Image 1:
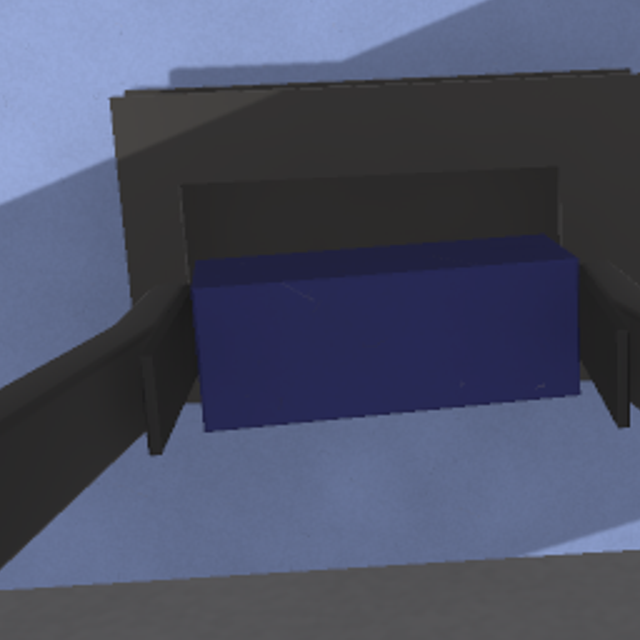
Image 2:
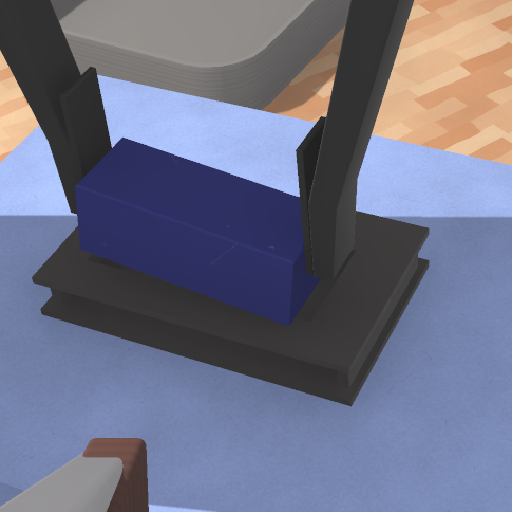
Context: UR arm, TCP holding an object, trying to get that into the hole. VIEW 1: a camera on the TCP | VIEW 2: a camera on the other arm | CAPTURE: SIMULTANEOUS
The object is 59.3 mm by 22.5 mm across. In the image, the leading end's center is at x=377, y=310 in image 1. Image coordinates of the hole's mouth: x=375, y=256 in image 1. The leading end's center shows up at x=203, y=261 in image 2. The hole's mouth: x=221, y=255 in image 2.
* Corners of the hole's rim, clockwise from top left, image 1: x=178, y=184, x=560, y=166, x=562, y=324, x=193, y=344
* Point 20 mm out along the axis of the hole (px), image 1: x=375, y=285
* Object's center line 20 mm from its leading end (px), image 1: x=392, y=341
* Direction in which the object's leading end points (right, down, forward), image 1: [-0.17, -0.21, 0.96]
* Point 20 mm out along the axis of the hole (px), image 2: x=212, y=196
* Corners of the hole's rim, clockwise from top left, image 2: x=141, y=196, x=355, y=250, x=310, y=322, x=86, y=260
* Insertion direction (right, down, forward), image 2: [0.04, 0.77, 0.63]
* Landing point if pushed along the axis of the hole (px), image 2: x=205, y=275
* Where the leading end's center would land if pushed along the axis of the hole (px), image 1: x=377, y=302

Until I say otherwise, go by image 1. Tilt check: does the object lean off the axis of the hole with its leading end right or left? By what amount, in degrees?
Left, 6.7 degrees

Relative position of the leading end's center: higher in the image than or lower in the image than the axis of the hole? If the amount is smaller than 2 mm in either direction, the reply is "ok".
Lower

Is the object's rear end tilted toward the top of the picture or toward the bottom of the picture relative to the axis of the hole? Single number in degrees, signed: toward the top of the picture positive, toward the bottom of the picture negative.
1.6

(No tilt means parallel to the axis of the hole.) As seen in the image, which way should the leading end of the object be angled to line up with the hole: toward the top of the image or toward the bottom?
top

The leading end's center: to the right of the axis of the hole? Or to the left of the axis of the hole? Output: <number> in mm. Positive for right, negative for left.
0
